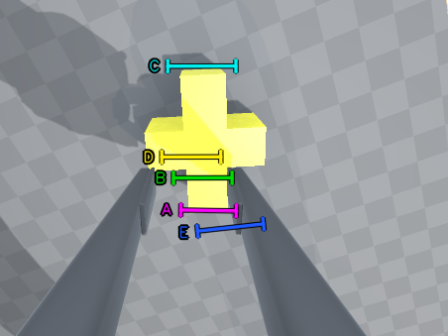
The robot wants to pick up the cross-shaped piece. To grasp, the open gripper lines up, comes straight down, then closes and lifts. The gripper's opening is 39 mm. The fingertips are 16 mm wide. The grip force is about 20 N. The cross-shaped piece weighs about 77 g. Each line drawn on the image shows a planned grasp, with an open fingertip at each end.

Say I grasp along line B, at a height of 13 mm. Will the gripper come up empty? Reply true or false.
false
